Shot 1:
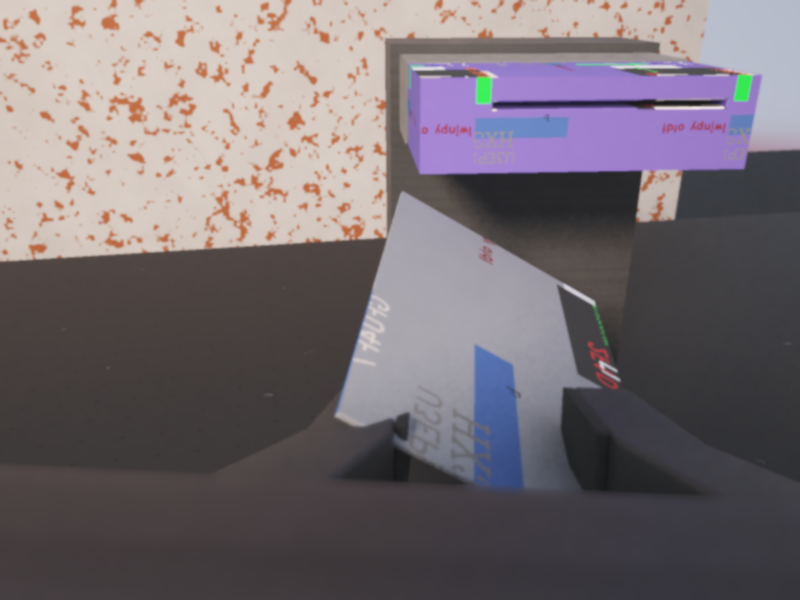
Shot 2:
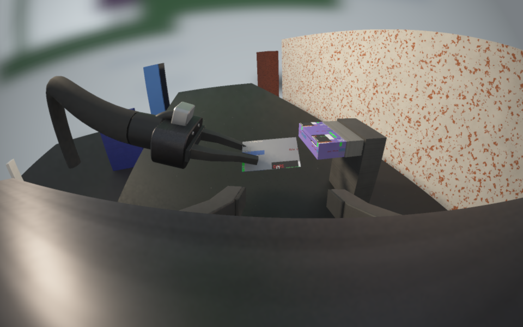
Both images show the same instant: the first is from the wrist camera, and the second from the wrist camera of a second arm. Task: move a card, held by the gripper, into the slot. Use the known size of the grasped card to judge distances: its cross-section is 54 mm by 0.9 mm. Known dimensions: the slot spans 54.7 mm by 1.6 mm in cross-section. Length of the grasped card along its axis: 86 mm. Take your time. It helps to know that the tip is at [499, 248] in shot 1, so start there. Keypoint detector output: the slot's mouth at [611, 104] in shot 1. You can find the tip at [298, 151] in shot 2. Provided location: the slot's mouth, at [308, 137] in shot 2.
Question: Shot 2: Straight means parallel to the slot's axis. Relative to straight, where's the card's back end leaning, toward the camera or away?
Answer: It's leaning away from the camera.

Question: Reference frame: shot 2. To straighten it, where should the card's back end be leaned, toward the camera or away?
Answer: It should be leaned toward the camera.

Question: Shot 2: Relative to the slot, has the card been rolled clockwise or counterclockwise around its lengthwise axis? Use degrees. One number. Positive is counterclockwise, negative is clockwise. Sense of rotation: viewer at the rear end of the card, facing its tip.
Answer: -30

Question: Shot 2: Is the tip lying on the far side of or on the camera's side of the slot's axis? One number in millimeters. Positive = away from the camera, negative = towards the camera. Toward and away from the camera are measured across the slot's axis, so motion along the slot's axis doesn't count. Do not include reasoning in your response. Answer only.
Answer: 36.8

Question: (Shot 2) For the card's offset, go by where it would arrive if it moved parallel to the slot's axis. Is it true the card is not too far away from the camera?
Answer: No

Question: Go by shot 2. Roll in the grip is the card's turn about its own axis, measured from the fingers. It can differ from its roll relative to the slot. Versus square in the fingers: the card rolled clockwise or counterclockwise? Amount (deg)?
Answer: clockwise, 29°

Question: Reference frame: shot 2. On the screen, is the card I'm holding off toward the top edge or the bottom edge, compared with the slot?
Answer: bottom

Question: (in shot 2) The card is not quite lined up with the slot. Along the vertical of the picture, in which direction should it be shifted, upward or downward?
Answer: Upward

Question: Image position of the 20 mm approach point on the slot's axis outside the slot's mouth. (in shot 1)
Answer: [644, 118]

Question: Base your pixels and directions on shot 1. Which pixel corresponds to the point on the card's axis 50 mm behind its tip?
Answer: [508, 360]

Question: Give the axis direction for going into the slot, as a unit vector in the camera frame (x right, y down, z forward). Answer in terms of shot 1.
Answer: [-0.06, -0.40, 0.92]

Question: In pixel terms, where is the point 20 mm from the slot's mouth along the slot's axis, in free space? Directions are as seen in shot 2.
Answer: [294, 138]

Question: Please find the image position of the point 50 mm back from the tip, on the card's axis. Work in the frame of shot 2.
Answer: [265, 154]

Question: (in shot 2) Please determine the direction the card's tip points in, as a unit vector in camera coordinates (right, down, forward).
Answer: [0.99, -0.08, -0.06]

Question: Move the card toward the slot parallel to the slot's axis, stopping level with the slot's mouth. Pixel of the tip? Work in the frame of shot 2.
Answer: [301, 151]

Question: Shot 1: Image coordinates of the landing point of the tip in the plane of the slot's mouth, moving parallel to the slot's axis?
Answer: [495, 241]
